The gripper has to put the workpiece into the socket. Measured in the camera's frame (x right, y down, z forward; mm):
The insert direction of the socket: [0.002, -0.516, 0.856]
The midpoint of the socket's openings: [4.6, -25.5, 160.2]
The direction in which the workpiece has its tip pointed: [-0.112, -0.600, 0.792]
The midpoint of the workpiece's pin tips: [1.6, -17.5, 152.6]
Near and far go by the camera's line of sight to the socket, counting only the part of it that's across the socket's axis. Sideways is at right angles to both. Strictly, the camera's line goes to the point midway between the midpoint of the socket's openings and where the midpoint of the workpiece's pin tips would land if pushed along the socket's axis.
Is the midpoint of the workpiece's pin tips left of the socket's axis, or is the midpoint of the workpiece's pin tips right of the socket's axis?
Left
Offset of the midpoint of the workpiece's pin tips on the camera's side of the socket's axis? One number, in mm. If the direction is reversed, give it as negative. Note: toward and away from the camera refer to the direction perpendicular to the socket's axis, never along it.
-2.8
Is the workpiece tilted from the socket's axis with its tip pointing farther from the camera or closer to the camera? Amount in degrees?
Closer, 6°
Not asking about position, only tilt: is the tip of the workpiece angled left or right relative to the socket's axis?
Left
